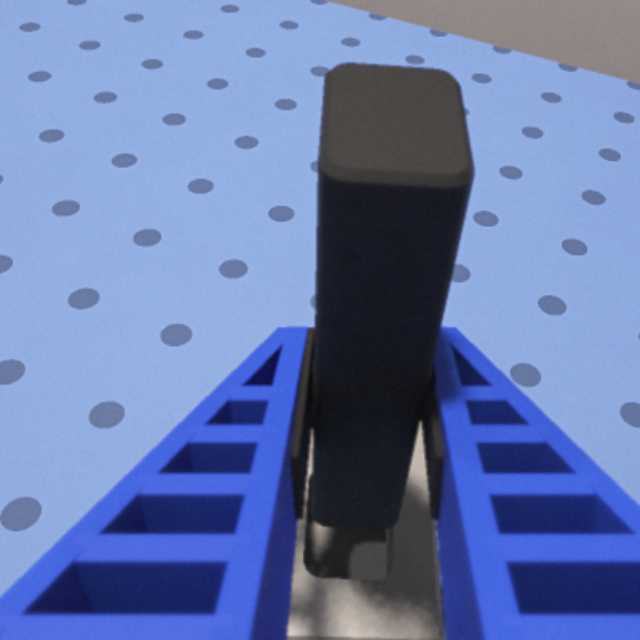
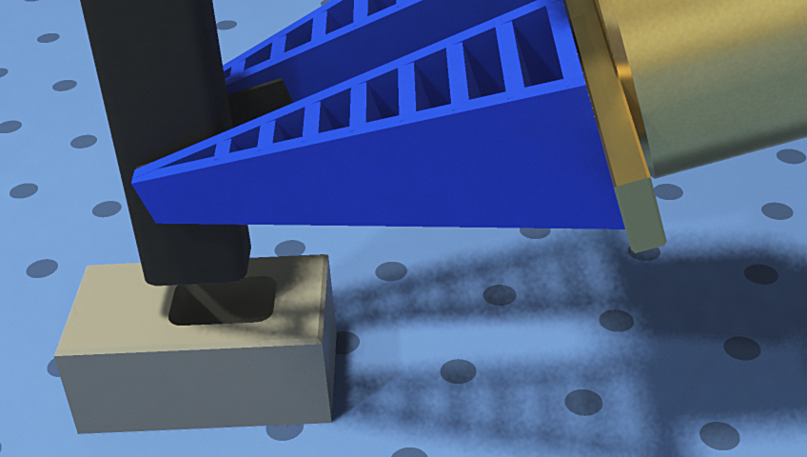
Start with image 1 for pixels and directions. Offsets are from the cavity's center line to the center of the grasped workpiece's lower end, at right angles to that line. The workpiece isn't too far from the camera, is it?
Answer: Yes, it is.
